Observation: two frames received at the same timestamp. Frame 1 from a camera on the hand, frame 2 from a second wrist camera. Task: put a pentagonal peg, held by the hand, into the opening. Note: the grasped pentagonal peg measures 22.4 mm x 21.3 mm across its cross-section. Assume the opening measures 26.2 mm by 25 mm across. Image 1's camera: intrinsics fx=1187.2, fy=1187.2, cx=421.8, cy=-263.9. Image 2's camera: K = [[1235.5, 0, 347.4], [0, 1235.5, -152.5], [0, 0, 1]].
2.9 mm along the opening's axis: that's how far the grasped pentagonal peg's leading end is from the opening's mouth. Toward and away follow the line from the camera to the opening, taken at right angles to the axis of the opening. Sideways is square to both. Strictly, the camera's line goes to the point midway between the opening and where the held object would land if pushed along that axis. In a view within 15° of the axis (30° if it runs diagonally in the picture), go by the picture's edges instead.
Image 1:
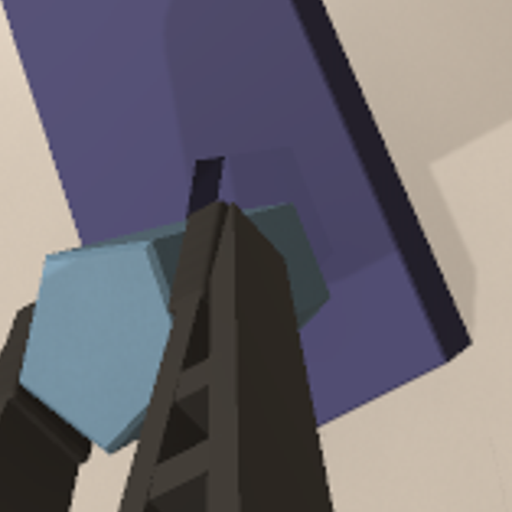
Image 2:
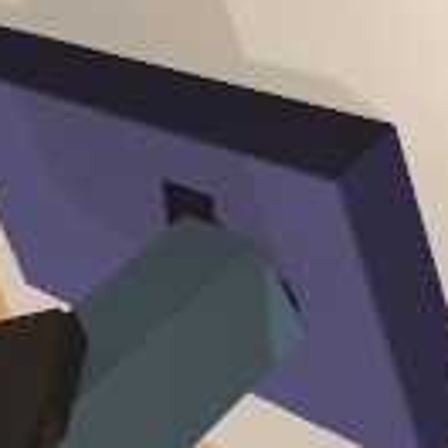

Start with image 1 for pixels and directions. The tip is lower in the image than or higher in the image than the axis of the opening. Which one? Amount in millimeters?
6.4 mm lower

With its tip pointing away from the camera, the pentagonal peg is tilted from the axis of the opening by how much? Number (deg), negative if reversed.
2.7

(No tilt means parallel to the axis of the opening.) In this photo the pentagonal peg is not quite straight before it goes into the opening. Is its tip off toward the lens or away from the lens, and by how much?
Away from the lens, 2.7°

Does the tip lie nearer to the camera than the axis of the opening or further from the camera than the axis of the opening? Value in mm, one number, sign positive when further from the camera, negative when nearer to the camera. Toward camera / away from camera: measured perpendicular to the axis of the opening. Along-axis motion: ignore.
-1.0

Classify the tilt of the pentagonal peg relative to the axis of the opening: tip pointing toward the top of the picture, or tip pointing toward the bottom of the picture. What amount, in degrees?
0.2° down
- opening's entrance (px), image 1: x=250, y=231
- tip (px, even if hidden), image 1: x=258, y=277
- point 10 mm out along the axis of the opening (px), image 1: x=217, y=242
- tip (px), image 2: x=242, y=283
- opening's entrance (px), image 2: x=224, y=257
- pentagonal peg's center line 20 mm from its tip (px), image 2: x=130, y=384
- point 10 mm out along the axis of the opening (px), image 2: x=173, y=305
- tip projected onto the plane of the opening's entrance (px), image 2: x=256, y=269
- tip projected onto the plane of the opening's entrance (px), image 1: x=267, y=274
